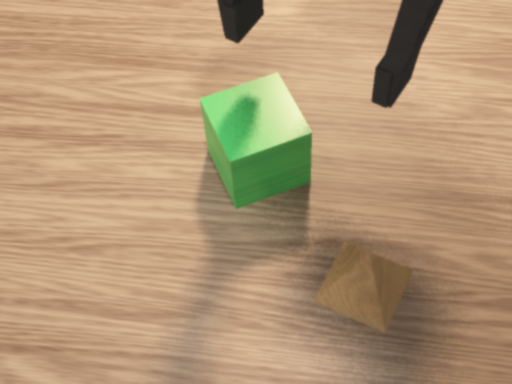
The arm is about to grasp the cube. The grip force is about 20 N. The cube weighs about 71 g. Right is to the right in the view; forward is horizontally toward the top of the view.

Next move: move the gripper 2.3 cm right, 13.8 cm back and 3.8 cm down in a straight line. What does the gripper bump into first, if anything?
Nothing
